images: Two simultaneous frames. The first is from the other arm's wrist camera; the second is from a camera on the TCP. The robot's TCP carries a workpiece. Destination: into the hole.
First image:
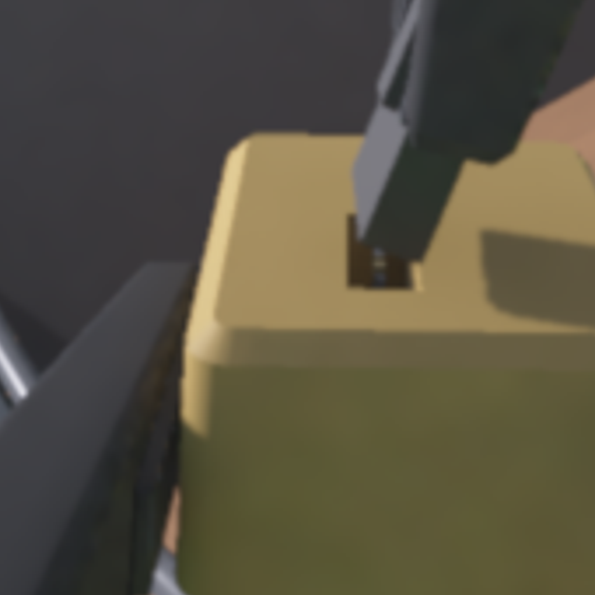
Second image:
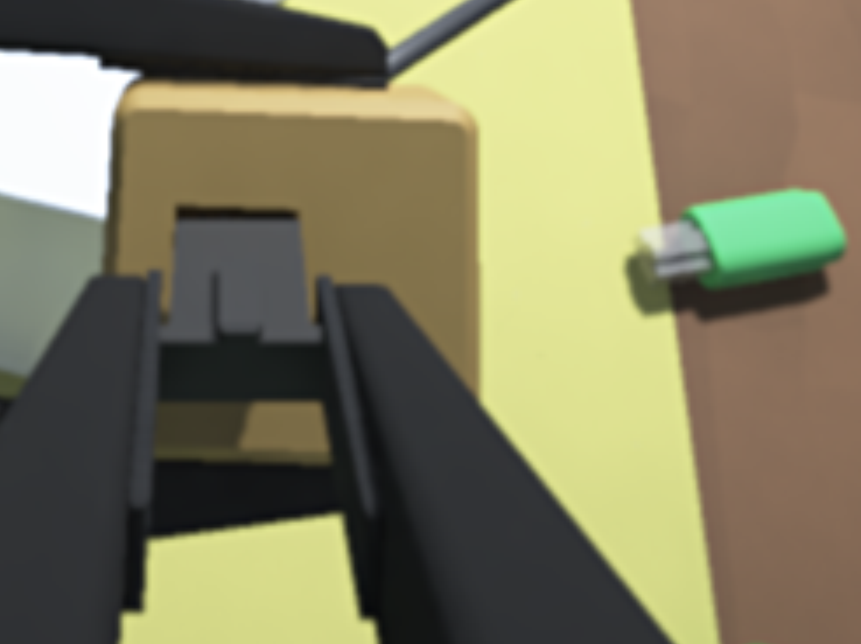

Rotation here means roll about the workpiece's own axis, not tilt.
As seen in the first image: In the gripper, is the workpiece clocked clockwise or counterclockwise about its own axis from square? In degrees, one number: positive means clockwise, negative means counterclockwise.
-3.0
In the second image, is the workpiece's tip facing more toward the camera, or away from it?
away
